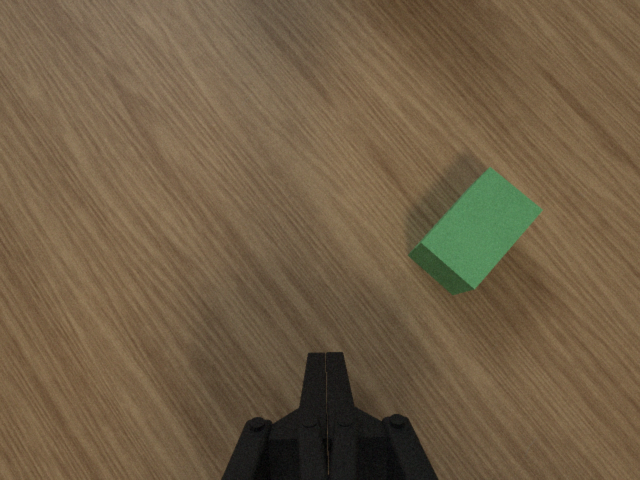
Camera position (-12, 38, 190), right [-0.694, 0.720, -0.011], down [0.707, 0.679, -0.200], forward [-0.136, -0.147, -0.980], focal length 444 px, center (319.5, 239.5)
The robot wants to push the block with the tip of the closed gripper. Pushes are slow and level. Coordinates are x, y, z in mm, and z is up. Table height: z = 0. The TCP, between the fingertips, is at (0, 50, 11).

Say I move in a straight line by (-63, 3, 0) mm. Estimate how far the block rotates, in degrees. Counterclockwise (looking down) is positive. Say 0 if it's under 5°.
0

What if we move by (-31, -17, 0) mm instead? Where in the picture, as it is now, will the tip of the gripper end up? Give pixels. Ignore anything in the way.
(348, 287)

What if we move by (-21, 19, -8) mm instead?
(394, 369)

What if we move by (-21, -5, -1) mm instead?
(353, 326)

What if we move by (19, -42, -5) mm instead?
(219, 333)
